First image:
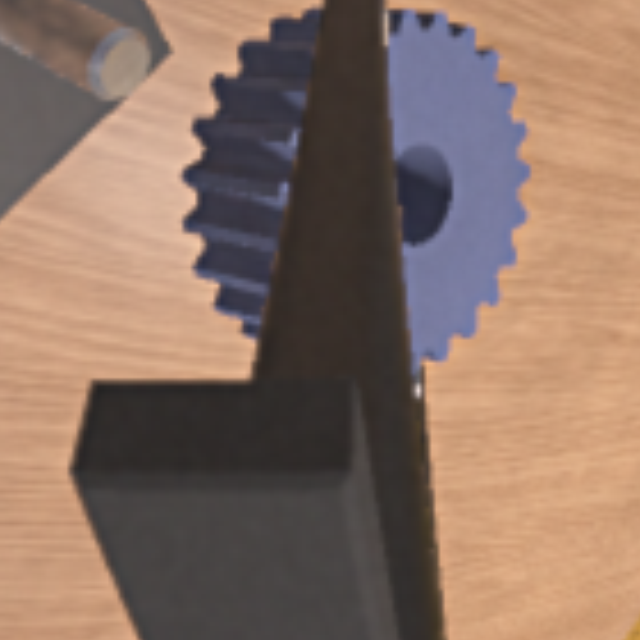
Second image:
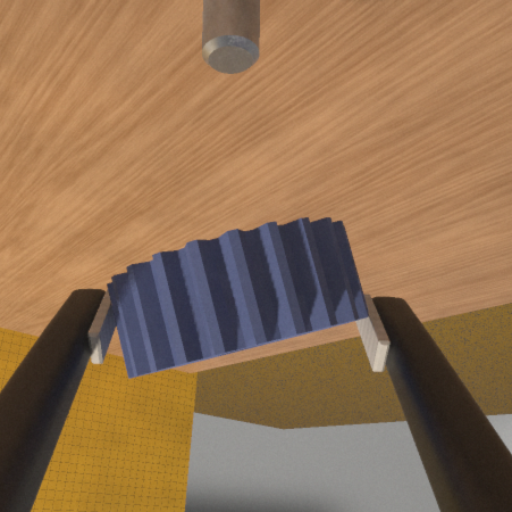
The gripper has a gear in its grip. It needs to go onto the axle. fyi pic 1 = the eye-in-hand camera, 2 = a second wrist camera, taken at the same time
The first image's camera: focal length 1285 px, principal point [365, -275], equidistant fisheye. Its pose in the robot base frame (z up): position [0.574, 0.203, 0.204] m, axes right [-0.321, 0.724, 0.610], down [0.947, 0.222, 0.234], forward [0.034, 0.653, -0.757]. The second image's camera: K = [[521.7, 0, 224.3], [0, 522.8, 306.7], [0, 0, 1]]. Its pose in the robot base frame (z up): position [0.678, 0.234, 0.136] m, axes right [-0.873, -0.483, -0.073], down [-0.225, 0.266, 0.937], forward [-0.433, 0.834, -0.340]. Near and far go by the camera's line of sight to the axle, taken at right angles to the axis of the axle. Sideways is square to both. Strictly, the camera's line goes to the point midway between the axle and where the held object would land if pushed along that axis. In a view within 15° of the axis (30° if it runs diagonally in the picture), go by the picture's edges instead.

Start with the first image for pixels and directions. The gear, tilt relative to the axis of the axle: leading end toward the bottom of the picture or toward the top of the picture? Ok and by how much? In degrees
down, 13 degrees

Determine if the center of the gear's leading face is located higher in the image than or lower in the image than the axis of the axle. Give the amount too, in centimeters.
lower, 0.22 cm

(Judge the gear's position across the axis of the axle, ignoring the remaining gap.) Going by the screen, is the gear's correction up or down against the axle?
The correction is up on the screen.

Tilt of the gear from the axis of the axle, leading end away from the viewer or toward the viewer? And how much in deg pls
away, 9 degrees

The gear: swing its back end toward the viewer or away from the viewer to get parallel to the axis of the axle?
away

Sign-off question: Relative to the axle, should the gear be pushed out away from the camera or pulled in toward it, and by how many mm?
Out away from the camera, 1.7 mm

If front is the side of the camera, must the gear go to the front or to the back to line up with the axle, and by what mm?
To the back, 1.7 mm.
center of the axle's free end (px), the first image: [125, 67]
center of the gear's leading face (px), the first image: [318, 180]
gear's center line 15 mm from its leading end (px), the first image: [405, 193]
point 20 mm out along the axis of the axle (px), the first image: [212, 111]
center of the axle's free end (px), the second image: [230, 60]
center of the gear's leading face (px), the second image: [226, 260]
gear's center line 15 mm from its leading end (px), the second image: [246, 337]
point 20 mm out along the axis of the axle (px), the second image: [228, 151]
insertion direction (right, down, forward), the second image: [0.02, -0.99, 0.16]
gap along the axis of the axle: 4.33 cm
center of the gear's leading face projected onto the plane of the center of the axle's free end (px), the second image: [230, 52]
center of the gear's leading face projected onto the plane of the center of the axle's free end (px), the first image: [111, 76]

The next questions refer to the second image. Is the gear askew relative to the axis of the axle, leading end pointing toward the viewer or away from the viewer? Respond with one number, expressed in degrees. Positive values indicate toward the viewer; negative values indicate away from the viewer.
3

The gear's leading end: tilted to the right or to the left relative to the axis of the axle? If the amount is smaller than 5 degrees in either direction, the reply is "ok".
left

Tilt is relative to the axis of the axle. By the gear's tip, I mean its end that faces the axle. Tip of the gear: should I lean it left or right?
Right.
